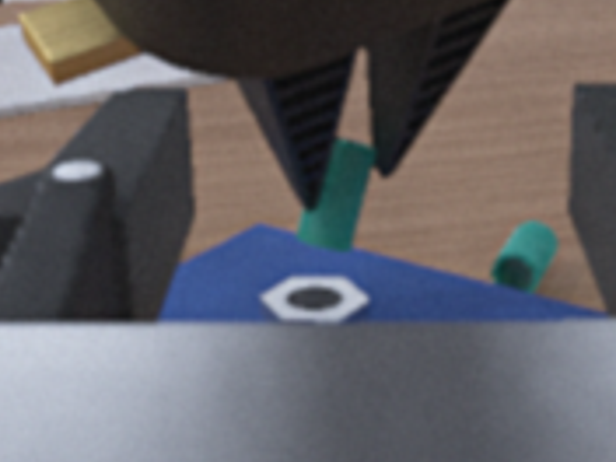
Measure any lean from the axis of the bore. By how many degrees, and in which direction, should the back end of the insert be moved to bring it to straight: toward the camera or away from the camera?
12.5°, toward the camera

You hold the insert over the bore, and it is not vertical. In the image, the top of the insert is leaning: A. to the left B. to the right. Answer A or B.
B

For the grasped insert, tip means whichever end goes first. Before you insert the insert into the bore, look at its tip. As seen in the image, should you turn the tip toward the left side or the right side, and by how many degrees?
The right side, 14.8 degrees

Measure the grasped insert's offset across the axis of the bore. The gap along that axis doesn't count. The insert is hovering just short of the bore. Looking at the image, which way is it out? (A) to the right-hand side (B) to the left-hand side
A

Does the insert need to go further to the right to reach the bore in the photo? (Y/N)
N
